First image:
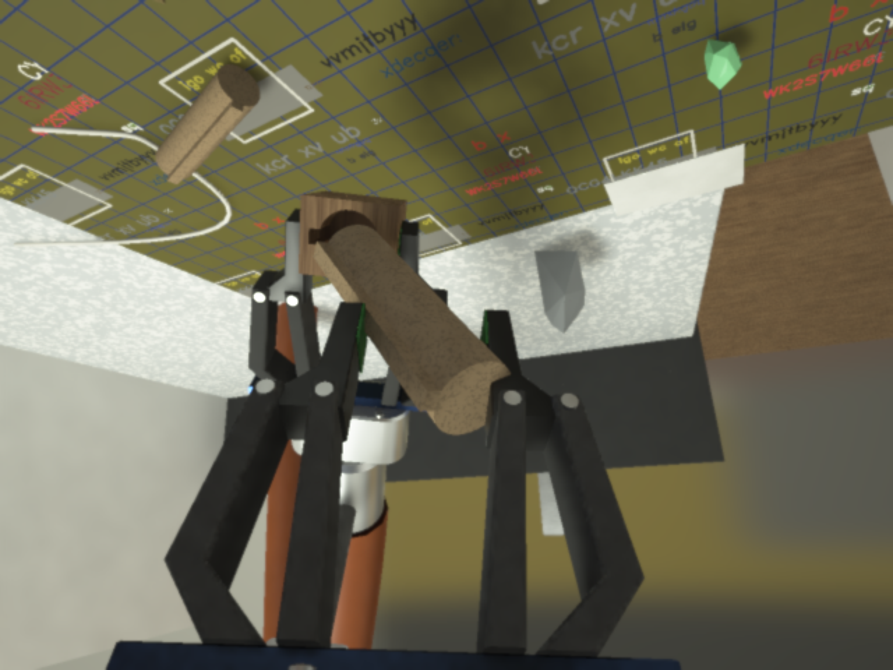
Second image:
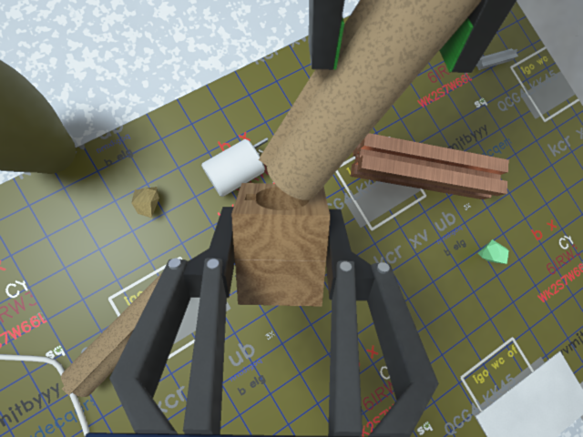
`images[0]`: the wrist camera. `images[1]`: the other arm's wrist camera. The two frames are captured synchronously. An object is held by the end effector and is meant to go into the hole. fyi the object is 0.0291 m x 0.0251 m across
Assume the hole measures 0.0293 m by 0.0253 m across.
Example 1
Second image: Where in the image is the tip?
[292, 177]
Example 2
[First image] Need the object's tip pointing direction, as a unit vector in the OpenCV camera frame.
[-0.47, -0.53, 0.71]
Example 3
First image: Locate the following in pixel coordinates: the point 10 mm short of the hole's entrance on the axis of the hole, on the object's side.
[344, 243]
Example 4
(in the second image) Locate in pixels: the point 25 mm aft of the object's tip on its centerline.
[325, 134]
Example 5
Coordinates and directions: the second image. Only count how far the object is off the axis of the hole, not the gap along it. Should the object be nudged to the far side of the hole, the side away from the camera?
Yes
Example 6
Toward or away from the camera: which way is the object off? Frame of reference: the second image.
Toward the camera
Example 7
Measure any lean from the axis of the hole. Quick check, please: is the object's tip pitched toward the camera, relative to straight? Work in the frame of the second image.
No
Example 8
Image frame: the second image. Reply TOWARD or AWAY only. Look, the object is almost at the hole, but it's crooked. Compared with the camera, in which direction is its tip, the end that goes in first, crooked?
AWAY
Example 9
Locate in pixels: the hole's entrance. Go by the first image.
[348, 240]
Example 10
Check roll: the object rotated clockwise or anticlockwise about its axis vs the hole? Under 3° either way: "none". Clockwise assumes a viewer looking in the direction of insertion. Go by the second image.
Clockwise
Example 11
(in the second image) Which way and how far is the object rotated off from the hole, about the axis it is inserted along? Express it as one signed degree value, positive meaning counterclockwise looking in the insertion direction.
-10°
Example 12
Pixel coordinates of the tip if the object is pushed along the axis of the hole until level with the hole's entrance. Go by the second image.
[292, 201]
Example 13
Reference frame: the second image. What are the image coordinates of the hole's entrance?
[281, 197]
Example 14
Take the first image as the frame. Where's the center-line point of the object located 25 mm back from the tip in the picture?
[378, 282]
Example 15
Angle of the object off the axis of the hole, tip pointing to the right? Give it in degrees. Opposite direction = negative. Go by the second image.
-29
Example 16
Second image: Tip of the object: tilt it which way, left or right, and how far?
29° to the right
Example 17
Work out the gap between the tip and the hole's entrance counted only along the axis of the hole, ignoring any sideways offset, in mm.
11.4 mm
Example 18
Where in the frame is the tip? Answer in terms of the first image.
[354, 254]
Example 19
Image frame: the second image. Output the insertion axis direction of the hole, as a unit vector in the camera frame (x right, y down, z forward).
[-0.02, 0.88, 0.48]
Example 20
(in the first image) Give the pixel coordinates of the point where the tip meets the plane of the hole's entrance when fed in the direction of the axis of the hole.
[358, 250]
